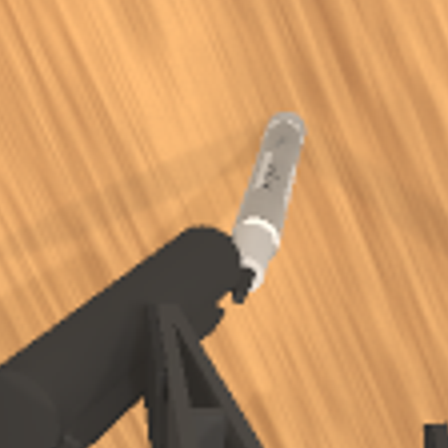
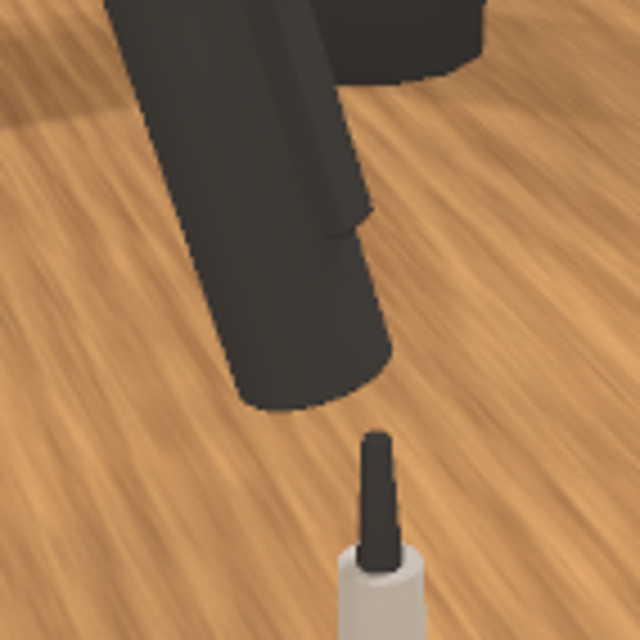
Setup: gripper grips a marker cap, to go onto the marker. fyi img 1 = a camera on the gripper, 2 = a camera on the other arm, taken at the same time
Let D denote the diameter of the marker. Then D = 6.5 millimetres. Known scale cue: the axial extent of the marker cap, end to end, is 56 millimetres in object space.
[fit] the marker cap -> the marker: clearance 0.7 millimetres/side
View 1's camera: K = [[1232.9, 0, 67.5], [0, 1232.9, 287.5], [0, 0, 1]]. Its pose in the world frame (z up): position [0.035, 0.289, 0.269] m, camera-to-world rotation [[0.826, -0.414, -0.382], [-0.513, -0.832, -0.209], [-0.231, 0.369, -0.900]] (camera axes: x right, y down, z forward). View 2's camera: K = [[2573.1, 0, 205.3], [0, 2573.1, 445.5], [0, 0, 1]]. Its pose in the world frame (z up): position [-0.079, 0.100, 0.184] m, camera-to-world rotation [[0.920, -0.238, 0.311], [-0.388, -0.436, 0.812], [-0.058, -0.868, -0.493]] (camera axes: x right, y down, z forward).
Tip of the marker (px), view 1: [238, 298]
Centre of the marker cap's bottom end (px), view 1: [206, 261]
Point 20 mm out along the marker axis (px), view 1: [222, 355]
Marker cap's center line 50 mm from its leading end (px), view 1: [40, 396]
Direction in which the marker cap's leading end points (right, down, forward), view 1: [0.47, -0.32, 0.82]
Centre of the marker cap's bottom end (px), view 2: [316, 372]
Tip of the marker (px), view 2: [376, 437]
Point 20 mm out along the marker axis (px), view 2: [368, 162]
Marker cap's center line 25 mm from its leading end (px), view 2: [206, 39]
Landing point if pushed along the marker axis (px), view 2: [317, 391]
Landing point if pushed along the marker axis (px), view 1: [208, 257]

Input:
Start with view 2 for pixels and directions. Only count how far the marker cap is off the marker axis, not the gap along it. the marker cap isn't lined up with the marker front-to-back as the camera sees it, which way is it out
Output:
back, away from the camera

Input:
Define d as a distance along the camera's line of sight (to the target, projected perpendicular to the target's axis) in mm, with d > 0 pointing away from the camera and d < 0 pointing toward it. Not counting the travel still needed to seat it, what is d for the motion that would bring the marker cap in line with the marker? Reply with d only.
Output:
-6.7

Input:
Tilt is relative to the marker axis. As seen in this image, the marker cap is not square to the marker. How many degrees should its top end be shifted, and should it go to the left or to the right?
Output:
14 degrees, to the right
